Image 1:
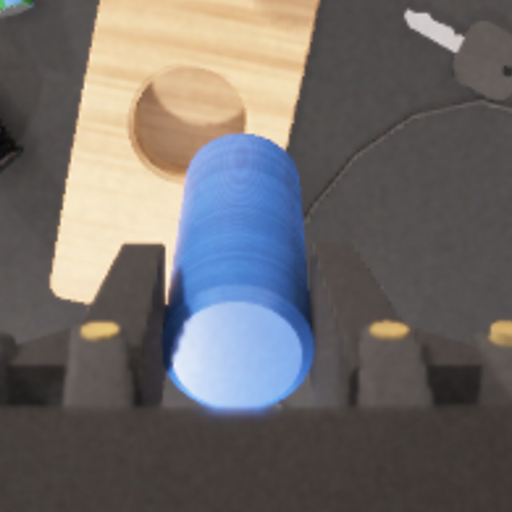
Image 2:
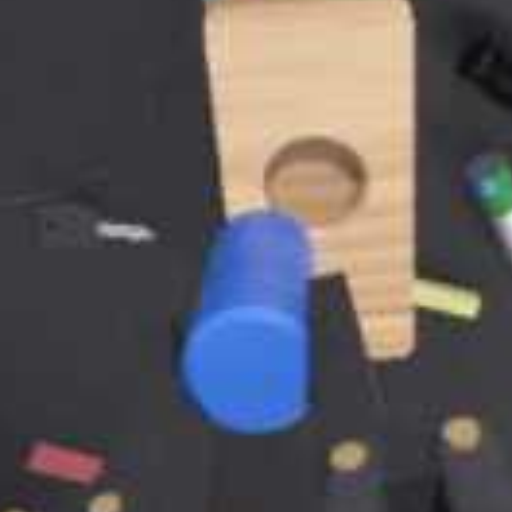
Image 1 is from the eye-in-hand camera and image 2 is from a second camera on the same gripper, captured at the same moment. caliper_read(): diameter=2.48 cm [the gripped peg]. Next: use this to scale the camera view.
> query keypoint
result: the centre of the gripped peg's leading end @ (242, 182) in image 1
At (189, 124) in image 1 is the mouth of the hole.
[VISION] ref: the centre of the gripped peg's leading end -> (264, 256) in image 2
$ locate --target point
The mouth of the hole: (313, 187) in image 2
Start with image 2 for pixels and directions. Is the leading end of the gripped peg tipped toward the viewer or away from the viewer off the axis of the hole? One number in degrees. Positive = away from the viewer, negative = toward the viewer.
+12.7
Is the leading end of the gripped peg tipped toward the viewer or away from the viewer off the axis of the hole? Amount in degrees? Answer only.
away, 12.7°
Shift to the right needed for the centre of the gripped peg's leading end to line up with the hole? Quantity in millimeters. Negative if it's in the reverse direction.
+14
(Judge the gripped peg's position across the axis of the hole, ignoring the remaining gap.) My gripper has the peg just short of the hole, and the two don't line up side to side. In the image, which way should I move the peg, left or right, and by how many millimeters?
Right, 14 mm
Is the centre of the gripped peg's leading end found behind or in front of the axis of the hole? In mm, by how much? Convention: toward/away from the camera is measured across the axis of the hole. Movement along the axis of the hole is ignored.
in front, 3 mm
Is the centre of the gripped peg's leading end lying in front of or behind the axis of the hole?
in front
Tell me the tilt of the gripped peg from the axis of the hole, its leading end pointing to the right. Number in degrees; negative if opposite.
+1.0
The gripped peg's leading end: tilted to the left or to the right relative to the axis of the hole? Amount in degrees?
right, 1.0°
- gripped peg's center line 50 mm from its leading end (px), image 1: (238, 303)
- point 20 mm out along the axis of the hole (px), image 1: (187, 136)
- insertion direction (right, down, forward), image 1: [0.00, -0.32, 0.95]
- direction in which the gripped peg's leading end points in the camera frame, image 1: [0.03, -0.52, 0.85]
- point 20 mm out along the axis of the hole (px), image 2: (317, 220)
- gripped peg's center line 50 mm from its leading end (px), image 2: (255, 338)
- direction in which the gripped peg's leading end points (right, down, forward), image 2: [0.03, -0.43, 0.90]
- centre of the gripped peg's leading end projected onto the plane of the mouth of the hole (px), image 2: (264, 179)
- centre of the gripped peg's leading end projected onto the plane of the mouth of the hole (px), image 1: (238, 147)
